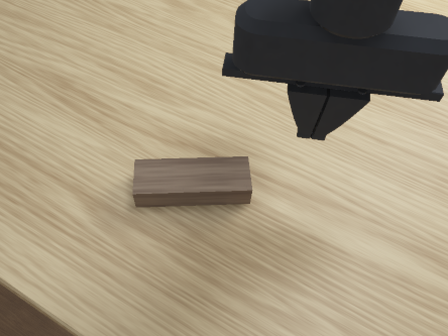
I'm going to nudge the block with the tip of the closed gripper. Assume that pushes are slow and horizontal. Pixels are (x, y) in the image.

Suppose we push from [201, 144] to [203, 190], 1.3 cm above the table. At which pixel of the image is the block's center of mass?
[192, 181]

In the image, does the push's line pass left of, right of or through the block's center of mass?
Right of it

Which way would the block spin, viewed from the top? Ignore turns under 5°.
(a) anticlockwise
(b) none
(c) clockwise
c
